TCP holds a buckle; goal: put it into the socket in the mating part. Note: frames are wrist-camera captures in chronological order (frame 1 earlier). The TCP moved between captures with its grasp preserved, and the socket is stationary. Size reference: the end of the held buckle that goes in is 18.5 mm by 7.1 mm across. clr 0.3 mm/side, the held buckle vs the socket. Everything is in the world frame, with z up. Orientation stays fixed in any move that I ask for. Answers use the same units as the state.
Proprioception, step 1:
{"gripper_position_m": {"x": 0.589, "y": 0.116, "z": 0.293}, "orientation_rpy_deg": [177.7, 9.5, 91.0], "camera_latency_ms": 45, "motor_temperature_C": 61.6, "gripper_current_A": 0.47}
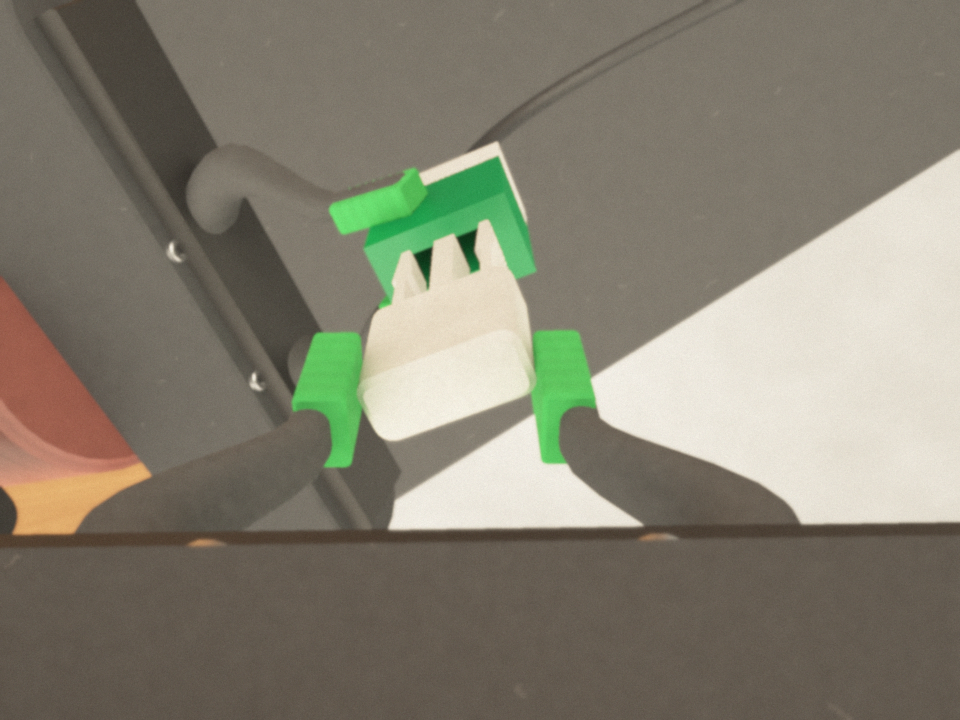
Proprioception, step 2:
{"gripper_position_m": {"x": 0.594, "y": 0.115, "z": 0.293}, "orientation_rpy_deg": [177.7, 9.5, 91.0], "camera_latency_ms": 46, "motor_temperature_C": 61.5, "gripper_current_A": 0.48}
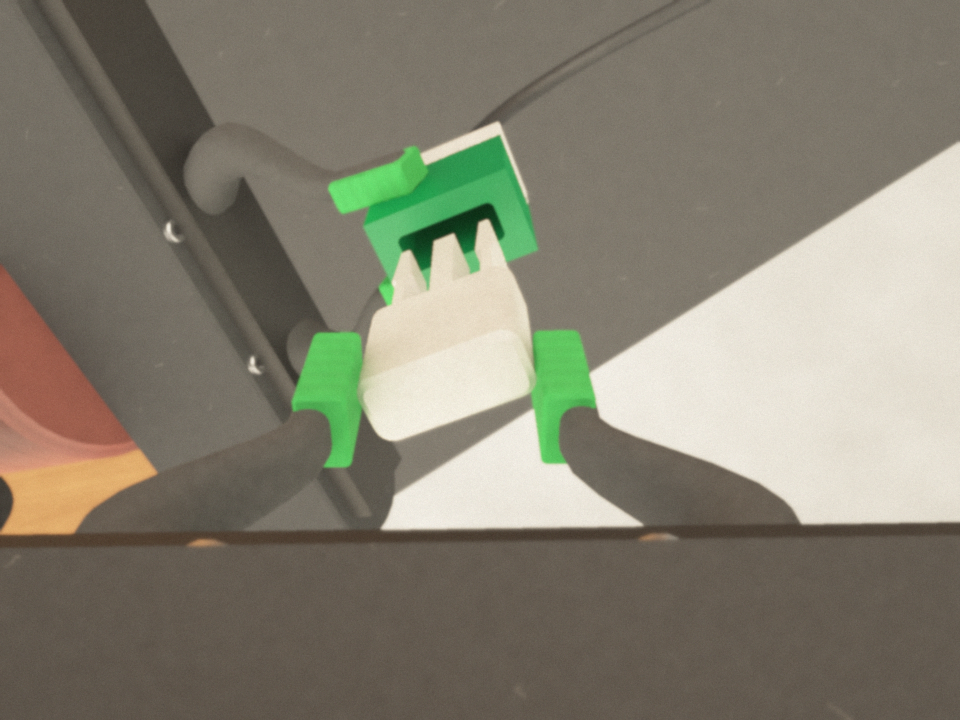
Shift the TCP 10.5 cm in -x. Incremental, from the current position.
{"x": -0.105, "y": 0.000, "z": 0.000}
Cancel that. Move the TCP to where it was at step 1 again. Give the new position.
{"x": 0.589, "y": 0.116, "z": 0.293}
